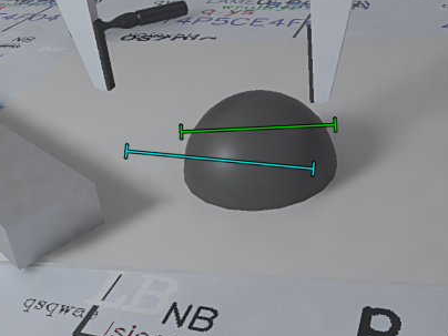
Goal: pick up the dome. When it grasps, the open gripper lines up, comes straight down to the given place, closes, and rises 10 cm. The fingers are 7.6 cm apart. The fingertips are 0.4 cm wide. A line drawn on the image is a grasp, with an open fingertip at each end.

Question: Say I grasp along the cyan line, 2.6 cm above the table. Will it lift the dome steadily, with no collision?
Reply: No.
